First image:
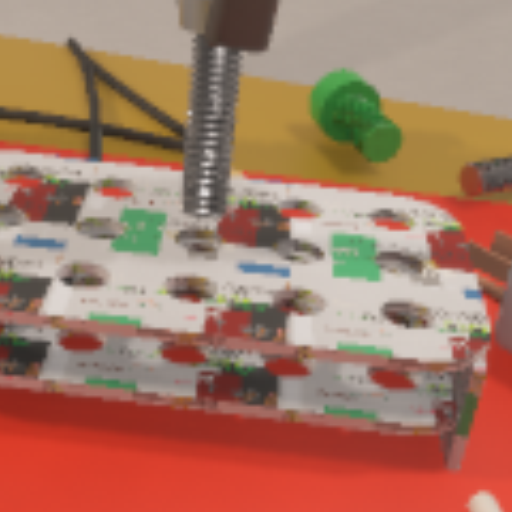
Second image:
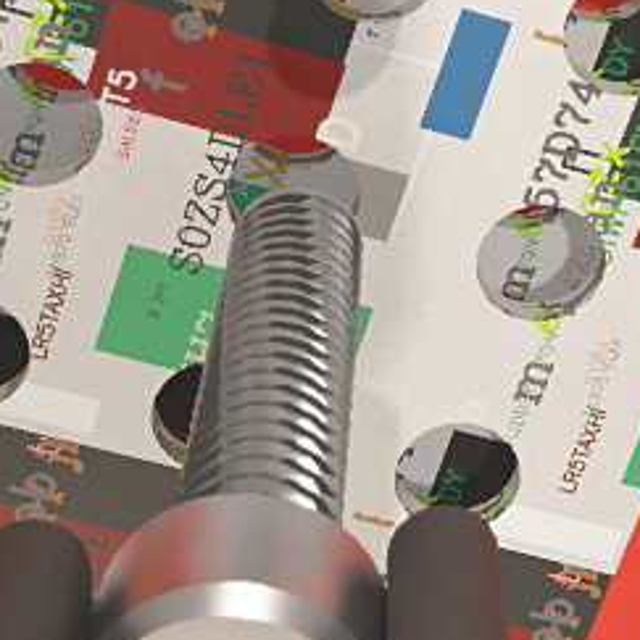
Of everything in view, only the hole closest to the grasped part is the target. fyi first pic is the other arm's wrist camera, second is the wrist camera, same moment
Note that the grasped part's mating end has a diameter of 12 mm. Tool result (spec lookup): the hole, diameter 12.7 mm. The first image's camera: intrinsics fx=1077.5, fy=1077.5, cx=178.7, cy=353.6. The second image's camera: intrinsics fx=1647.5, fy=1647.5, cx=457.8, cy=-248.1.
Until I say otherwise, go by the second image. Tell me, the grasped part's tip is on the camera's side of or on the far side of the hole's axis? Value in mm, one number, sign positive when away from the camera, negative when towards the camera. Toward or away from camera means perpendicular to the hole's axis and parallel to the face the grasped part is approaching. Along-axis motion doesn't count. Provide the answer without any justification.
-0.1
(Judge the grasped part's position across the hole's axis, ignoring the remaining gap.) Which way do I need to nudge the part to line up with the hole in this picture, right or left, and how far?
Left, 0.7 mm
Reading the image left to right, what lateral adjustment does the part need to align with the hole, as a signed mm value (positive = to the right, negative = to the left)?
-0.7 mm
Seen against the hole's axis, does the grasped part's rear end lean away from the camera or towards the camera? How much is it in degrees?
0 degrees
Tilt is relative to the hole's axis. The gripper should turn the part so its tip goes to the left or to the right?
So the tip goes to the left.
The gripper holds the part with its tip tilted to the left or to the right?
The tip is tilted to the right.
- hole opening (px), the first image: (199, 239)
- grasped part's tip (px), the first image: (203, 210)
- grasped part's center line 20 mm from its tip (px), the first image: (210, 132)
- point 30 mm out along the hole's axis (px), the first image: (211, 125)
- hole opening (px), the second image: (292, 195)
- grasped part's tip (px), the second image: (297, 242)
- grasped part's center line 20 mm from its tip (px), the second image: (278, 379)
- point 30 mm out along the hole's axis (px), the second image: (279, 392)
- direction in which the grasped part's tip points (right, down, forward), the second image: [-0.02, -0.25, 0.97]
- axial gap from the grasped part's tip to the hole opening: 8.3 mm
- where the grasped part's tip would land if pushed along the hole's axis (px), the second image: (300, 195)
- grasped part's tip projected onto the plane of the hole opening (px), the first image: (200, 241)
